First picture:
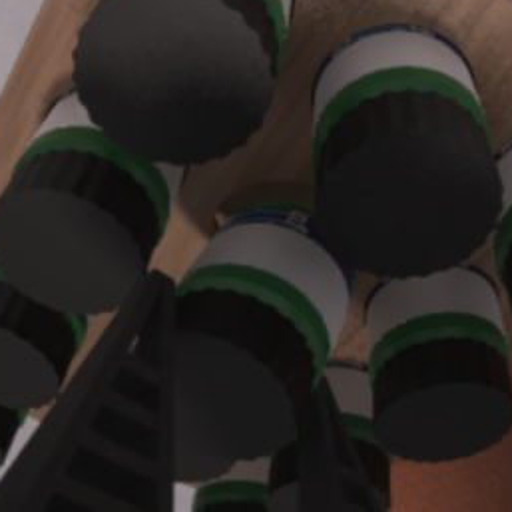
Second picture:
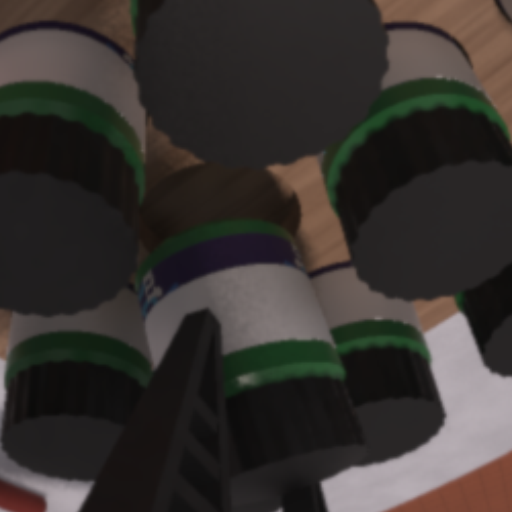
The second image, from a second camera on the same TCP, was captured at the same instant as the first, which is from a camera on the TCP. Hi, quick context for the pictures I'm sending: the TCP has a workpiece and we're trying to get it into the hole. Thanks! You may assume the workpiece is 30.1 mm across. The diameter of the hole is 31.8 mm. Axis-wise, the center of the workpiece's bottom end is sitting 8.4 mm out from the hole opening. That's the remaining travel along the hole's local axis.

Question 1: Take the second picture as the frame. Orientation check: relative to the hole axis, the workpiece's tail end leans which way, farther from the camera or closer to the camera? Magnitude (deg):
farther, 12.2°
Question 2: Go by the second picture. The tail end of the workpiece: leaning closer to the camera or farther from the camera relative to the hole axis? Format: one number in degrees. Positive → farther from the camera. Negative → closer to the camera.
12.2
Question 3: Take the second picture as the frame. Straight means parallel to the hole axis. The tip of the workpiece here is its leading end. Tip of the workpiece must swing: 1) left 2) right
2
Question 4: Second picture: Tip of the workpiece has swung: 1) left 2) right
1
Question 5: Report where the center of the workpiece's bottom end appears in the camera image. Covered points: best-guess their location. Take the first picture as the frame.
(287, 261)
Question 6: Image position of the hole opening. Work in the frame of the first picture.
(282, 239)
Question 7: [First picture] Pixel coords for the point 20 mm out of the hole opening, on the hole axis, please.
(275, 305)
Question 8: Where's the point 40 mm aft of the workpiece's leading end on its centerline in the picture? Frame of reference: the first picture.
(214, 388)
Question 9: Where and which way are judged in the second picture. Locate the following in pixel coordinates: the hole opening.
(219, 223)
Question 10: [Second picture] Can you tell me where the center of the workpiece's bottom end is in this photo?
(213, 258)
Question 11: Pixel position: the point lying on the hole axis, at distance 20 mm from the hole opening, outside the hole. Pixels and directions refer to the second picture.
(228, 304)
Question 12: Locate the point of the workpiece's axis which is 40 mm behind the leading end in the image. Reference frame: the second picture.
(277, 461)
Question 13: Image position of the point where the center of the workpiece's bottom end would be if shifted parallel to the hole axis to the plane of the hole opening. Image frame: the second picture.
(210, 226)
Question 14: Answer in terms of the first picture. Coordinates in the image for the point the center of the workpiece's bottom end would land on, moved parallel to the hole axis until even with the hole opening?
(289, 235)
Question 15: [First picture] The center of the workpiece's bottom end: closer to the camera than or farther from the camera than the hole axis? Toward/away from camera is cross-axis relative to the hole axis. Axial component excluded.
closer
